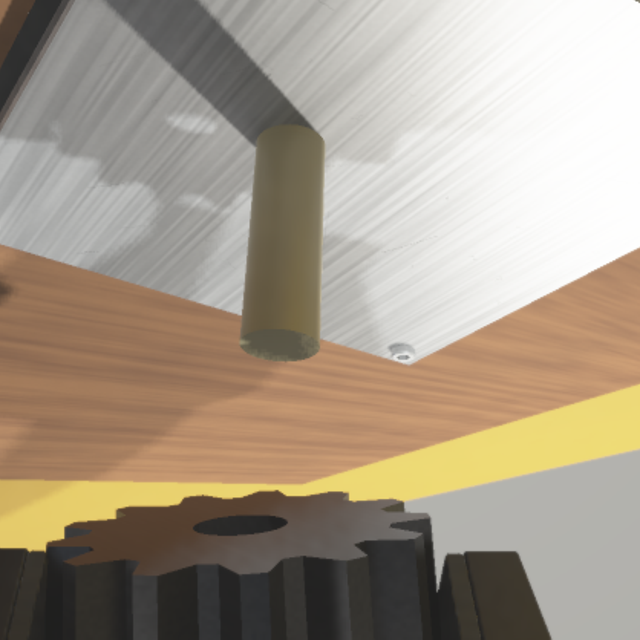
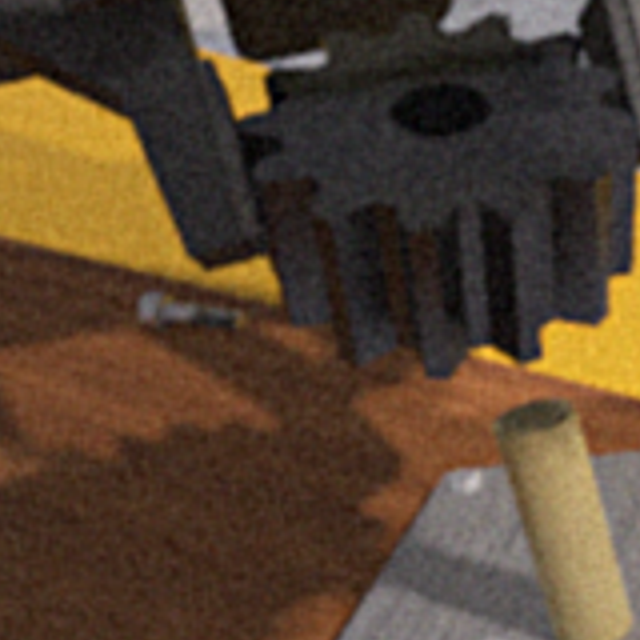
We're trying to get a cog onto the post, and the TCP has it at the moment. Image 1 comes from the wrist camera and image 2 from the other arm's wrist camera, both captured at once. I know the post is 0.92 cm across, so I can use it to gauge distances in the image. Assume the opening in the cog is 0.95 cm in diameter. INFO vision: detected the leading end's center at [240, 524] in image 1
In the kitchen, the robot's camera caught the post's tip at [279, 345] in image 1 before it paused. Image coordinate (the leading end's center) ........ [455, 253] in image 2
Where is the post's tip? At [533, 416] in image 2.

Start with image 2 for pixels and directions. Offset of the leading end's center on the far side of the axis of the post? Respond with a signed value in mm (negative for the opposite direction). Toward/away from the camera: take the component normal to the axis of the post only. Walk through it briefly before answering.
Image 2: leading end at [455, 253], post at [533, 416]
Image 1: leading end at [240, 524], post at [279, 345]
Let g be the gap along the axis, d the offset away from image 2's camera, and s the offset to the right in image 2
s ≈ -3.1 mm
In image 2 it looks 18.6 mm out along the axis: 0.92 g + 0.4 d = 18.6
In image 1 it looks 17.3 mm out along the axis: 0.92 g - 0.39 d + 0.04 s = 17.3
Solving: g = 19.6 mm, d = 1.5 mm
So: 1.5

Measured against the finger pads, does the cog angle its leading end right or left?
left

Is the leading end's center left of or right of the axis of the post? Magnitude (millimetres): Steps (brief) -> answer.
Leading end at [455, 253], post at [533, 416]
Gap along the axis ≈ 19.6 mm
Pushed straight on, it lands at [504, 419]
Its miss has a component of 28.0 px left
Scale that way ≈ 9.15 px/mm
Offset = 28.0 / 9.15 = 3.1 mm
So: left, 3.1 mm

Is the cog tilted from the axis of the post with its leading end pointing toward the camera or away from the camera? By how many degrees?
away, 23 degrees
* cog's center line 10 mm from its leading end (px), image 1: [245, 637]
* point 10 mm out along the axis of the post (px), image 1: [274, 434]
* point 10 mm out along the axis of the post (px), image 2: [509, 333]
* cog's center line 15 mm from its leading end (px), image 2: [442, 129]
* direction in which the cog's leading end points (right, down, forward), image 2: [0.00, 0.70, 0.71]
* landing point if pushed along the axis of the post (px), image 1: [254, 337]

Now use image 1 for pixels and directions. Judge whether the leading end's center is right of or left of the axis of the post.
left
